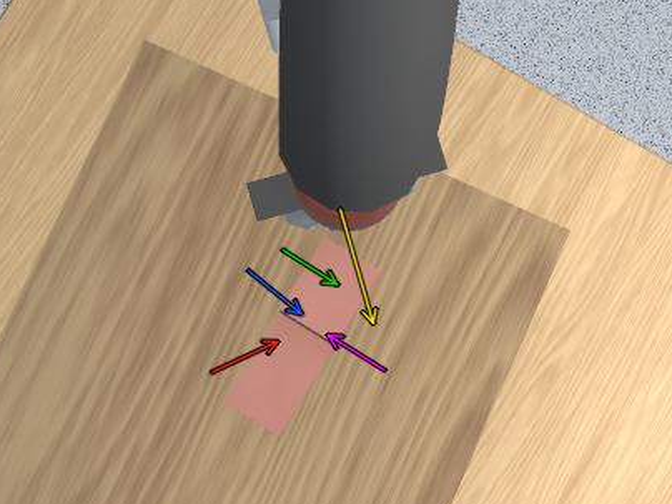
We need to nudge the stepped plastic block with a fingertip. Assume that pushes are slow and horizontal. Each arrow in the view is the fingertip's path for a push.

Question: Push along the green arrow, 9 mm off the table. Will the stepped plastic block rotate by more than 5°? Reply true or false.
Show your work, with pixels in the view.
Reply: The push goes from (282, 249) to (336, 284).
In the view, it goes mostly right.
The center of mass is at (310, 324).
The push's line passes above the center of mass.
Pushing right, above the center of mass, turns it clockwise.
Answer: true
